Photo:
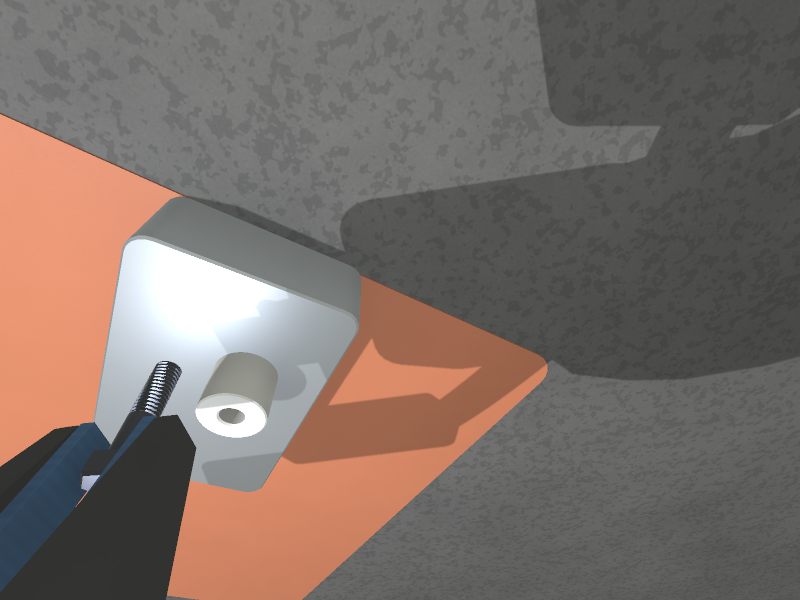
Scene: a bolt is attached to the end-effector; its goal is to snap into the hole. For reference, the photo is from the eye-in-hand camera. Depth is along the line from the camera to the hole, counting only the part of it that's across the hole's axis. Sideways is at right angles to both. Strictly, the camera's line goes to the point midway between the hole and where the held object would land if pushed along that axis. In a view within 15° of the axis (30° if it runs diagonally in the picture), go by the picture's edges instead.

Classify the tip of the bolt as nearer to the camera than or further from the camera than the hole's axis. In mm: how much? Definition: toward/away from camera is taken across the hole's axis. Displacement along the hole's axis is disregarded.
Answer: 23 mm nearer

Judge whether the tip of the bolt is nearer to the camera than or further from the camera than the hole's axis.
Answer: Nearer

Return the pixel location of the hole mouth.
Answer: (231, 417)

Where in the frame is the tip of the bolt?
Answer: (169, 368)

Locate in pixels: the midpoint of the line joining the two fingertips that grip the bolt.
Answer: (130, 433)

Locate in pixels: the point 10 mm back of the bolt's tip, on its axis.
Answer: (147, 410)

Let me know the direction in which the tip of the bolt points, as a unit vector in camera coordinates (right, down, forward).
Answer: [-0.05, -0.62, 0.78]

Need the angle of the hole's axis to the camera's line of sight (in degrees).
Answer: 54.2

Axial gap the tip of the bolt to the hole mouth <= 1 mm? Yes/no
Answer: No

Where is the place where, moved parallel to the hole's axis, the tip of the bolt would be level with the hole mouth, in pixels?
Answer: (187, 336)
